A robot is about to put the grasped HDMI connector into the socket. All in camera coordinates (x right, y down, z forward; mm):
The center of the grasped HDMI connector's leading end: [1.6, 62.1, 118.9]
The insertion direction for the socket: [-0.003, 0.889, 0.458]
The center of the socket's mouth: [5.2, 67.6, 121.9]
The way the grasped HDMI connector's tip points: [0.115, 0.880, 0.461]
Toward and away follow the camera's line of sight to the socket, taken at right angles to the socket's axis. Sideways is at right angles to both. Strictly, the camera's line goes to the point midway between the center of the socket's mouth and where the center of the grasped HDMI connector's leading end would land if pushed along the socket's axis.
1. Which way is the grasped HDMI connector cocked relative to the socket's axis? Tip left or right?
right
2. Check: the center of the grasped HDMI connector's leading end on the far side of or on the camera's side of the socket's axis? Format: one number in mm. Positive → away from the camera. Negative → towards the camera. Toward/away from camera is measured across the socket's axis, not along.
-0.4
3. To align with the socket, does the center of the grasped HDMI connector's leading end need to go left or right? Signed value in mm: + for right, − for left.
3.6
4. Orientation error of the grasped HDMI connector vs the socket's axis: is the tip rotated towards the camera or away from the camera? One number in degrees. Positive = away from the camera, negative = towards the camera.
0.8
